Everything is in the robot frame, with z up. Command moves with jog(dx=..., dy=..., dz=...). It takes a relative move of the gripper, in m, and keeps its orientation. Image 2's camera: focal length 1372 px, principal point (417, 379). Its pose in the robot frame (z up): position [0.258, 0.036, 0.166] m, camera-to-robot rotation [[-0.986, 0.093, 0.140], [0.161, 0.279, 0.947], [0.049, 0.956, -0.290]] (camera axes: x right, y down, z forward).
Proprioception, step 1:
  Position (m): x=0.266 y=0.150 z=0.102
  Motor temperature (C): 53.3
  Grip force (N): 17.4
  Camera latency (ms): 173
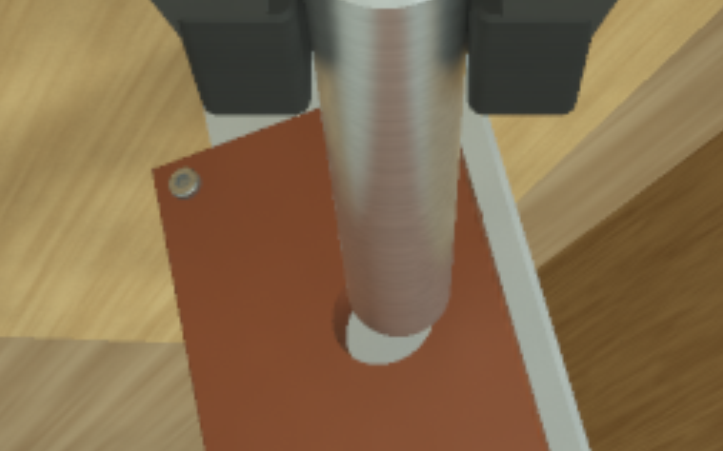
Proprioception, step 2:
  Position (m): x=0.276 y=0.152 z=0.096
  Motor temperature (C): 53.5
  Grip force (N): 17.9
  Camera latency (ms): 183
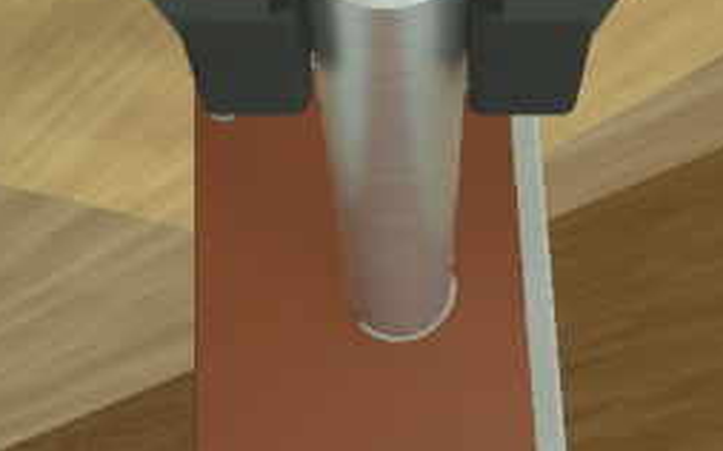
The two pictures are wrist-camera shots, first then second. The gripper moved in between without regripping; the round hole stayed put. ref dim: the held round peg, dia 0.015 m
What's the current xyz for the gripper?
x=0.276 y=0.152 z=0.096

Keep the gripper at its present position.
jog(dx=0.000, dy=0.000, dz=0.000)

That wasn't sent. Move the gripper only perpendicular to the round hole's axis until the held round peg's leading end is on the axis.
jog(dx=0.000, dy=0.000, dz=-0.001)
